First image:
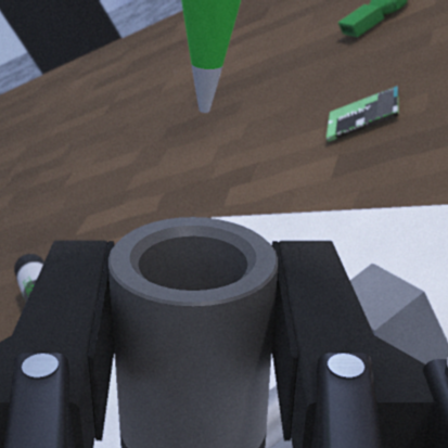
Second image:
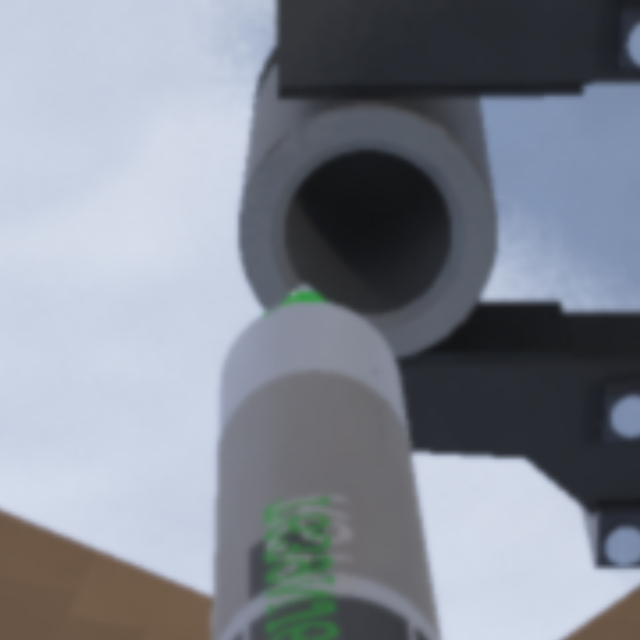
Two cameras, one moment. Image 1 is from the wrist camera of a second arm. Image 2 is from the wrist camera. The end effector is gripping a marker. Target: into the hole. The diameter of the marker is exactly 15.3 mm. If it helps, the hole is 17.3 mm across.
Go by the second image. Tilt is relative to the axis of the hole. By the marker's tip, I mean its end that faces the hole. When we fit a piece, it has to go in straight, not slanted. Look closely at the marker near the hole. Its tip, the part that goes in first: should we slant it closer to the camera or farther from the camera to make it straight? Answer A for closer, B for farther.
A
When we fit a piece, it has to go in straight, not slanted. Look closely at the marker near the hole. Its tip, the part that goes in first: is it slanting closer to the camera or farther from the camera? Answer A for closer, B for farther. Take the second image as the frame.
B
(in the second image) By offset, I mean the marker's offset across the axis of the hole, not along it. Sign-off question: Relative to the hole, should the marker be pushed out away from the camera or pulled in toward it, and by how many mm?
Out away from the camera, 1.4 mm
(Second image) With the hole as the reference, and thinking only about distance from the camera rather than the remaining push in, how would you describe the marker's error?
Closer to the camera than the target
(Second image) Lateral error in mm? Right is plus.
-6.2 mm
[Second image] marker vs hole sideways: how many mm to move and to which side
6.2 mm, right
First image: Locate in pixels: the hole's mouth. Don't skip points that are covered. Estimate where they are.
(193, 255)
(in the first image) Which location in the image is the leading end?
(204, 110)
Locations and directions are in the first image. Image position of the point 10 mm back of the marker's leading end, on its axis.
(208, 43)
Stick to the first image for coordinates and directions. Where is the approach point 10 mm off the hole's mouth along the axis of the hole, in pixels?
(193, 198)
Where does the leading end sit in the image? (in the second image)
(303, 293)
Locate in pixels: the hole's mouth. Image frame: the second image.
(368, 237)
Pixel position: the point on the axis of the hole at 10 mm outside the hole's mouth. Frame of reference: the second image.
(368, 270)
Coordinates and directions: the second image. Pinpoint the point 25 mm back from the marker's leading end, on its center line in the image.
(309, 377)
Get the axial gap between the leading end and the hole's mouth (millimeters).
21.5
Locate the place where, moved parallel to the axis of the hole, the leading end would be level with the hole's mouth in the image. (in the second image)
(307, 222)
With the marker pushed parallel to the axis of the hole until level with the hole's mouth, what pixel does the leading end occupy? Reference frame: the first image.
(203, 236)
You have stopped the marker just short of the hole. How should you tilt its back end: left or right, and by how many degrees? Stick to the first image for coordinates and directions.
Left, 3°
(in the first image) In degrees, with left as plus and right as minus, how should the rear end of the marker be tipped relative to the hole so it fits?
+3°
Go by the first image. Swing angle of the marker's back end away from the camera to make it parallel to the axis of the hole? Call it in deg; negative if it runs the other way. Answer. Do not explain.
2
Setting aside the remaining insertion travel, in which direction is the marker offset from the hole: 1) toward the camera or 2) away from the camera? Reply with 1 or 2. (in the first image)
2
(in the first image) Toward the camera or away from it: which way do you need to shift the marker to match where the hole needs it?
Toward
